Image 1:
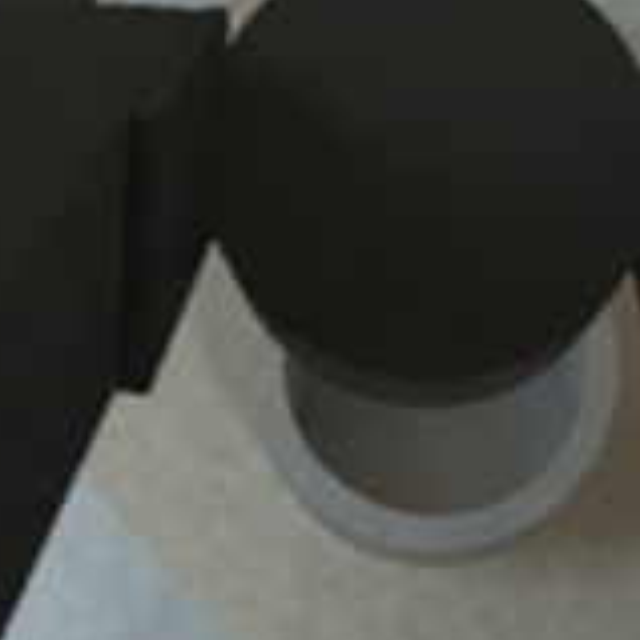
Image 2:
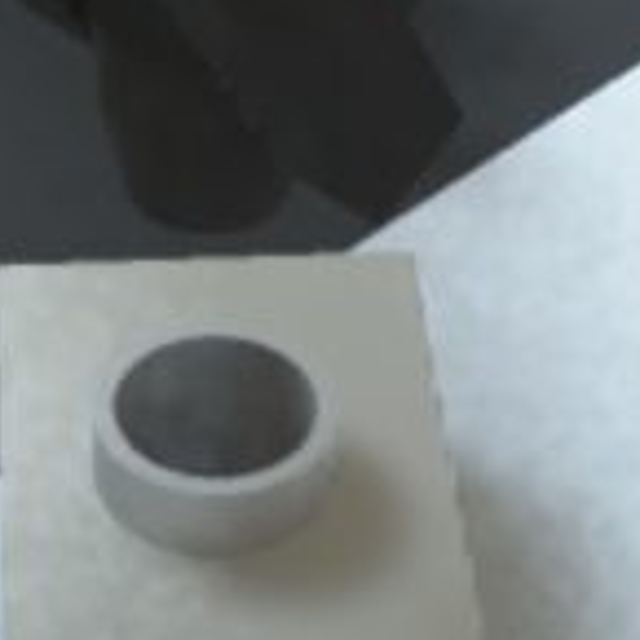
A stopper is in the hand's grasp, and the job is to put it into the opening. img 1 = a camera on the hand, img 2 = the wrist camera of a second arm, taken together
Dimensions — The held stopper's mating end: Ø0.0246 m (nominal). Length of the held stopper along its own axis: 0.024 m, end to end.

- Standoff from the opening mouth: 35.0 mm
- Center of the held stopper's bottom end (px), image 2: (208, 176)
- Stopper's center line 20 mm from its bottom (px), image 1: (427, 167)
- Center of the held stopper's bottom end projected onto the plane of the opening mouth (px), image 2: (204, 404)
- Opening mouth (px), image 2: (215, 405)
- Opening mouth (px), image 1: (434, 360)
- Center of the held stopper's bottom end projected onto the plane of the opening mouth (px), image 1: (421, 369)

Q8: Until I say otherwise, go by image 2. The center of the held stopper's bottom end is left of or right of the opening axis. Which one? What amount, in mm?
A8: Left, 1.3 mm
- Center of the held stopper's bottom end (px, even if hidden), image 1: (421, 257)

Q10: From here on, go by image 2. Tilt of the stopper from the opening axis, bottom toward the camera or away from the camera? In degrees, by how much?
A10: Away, 1 degree
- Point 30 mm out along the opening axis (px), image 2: (219, 212)
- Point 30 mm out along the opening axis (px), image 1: (437, 265)
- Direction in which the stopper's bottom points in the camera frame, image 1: [0.00, 0.42, 0.91]

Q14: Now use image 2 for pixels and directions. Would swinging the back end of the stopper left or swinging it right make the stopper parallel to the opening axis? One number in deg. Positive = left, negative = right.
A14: 1
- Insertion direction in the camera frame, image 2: [-0.01, 0.65, 0.76]
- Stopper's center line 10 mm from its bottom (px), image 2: (210, 103)
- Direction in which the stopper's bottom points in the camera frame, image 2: [-0.02, 0.64, 0.77]
